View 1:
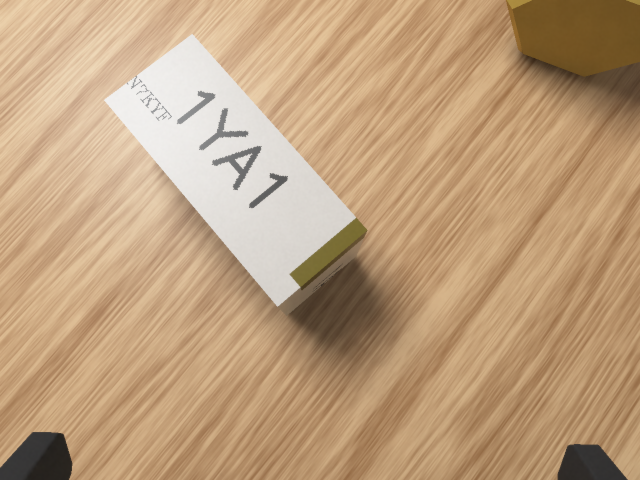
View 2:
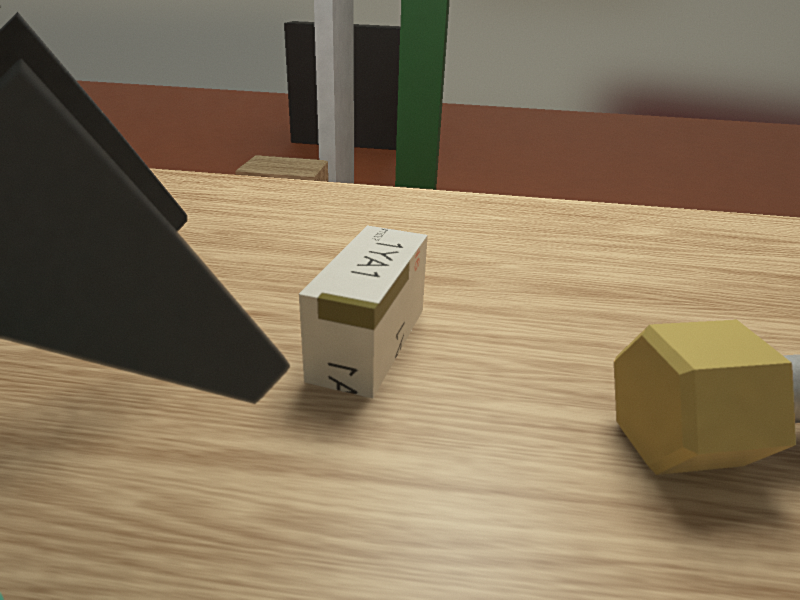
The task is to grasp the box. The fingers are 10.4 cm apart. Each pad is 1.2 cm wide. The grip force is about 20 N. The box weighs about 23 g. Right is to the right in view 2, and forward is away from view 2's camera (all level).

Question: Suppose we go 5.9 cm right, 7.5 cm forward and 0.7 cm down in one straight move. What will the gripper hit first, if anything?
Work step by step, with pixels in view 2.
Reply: Path of the gripper's tip: [214, 287] to [397, 225]
Height above the table: 5.7 cm to 5.0 cm
Nothing is in the way.
Answer: Nothing
